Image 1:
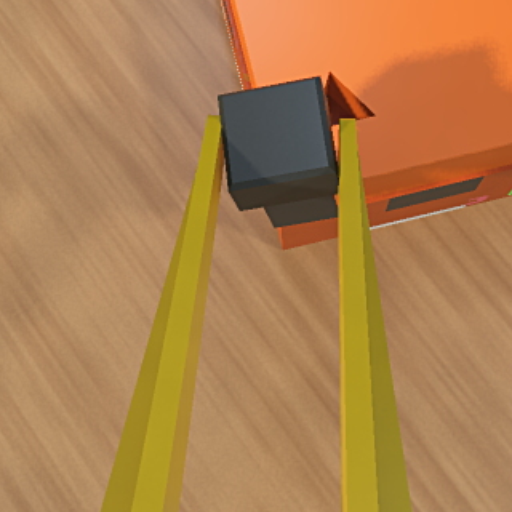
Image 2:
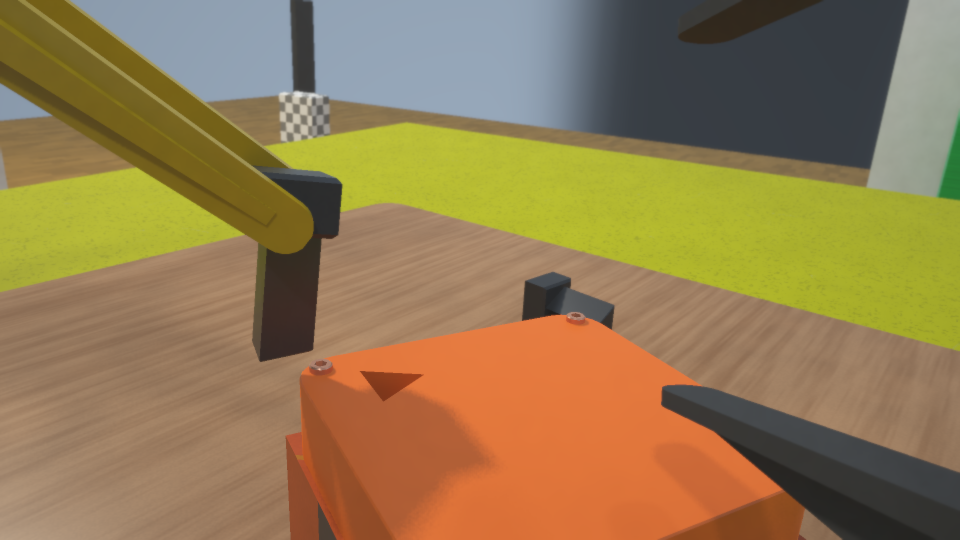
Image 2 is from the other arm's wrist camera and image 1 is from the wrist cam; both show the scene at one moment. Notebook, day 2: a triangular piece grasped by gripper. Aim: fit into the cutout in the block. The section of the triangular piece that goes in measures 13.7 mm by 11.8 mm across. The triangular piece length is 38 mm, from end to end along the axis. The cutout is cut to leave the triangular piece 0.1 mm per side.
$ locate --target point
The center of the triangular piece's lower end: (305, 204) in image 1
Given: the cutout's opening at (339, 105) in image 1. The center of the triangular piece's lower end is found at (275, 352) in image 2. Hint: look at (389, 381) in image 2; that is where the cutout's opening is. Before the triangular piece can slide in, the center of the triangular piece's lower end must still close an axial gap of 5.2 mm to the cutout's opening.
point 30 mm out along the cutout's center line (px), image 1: (345, 53)
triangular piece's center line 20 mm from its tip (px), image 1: (290, 168)
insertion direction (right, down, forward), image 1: [0.07, 0.29, 0.95]
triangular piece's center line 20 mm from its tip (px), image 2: (281, 258)
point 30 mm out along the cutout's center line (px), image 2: (390, 246)
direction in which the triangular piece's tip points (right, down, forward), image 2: [-0.11, 0.98, 0.16]
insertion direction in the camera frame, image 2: [-0.05, 0.94, 0.32]
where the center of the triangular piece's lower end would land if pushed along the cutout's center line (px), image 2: (276, 374)
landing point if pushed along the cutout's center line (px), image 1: (304, 210)
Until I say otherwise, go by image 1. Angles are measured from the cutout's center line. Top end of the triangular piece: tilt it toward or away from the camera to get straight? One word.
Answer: toward
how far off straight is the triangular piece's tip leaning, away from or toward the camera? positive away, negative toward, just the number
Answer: -5°
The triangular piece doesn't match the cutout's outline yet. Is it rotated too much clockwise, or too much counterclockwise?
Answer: It's rotated too much clockwise.
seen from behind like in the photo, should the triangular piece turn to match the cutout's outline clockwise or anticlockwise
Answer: anticlockwise
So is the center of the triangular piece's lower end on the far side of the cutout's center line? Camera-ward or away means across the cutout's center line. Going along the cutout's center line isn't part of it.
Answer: no
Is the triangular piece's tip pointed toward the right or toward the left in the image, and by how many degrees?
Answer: Toward the right, 9°
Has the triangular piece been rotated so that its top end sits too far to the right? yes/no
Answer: no
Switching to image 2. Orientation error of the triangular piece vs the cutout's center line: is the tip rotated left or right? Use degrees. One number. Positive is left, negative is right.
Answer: +6
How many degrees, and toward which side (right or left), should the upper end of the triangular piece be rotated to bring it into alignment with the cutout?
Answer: 6° to the left
